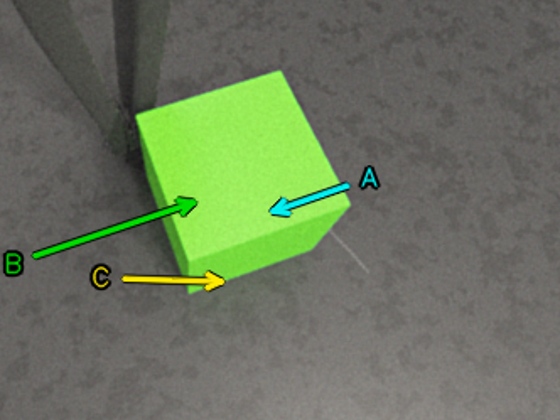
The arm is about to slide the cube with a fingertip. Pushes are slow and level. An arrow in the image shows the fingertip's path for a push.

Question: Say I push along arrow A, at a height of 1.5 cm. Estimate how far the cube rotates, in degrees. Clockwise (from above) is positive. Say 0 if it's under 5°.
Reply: 8
